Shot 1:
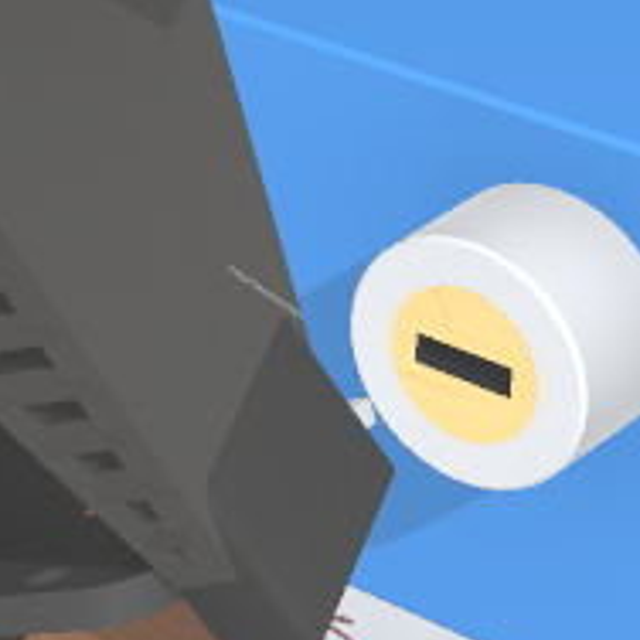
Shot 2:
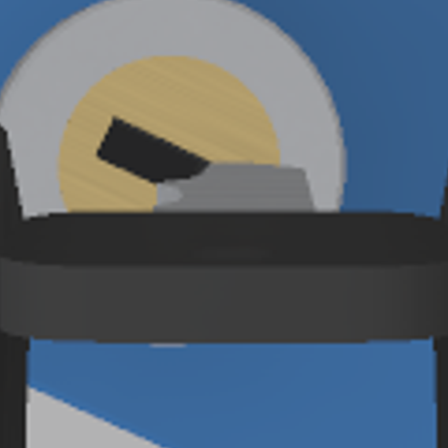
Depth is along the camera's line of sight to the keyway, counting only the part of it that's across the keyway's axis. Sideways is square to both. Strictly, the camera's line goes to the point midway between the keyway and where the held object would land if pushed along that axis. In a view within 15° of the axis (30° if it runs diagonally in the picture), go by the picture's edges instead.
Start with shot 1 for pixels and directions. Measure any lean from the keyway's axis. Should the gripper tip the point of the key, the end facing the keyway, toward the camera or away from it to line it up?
Toward the camera
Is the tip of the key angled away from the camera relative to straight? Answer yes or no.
yes
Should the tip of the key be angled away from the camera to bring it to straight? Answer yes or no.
no
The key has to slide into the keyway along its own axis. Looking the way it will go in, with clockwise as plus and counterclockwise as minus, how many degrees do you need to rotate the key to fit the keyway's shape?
+25°
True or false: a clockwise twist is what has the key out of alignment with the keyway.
False
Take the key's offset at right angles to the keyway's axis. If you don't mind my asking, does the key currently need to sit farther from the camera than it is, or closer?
closer
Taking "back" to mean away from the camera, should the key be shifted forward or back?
forward
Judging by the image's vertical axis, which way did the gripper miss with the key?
Up
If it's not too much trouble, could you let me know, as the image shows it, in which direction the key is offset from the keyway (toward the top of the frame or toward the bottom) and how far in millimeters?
Toward the top of the frame, 1.5 mm
